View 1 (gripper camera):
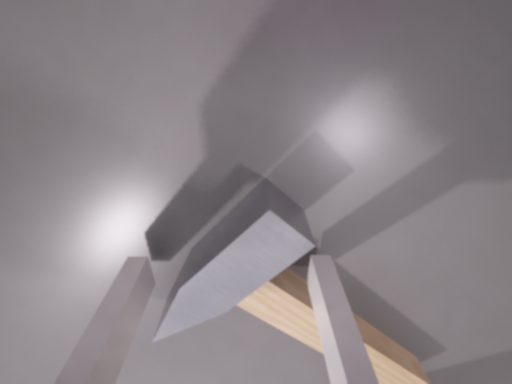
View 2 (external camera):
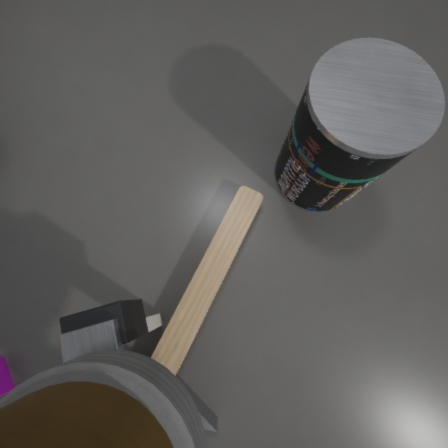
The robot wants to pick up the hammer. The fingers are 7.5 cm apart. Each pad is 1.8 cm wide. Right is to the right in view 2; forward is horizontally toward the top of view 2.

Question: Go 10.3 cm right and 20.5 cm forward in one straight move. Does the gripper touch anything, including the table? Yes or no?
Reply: Yes
